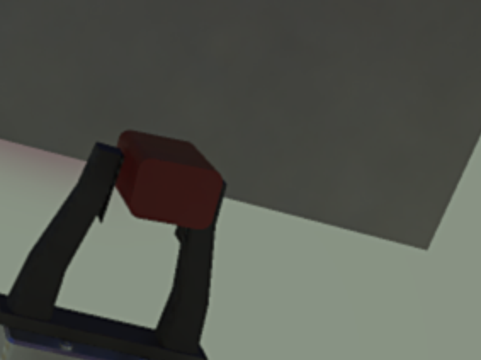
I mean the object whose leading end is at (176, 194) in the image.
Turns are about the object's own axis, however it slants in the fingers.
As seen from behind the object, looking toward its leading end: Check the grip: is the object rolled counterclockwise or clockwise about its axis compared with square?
clockwise
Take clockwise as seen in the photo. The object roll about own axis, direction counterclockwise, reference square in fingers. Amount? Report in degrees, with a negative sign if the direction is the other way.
5
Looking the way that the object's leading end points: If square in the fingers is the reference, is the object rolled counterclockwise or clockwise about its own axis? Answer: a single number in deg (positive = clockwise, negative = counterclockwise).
5
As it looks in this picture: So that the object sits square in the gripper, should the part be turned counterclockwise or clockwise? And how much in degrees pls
5° clockwise
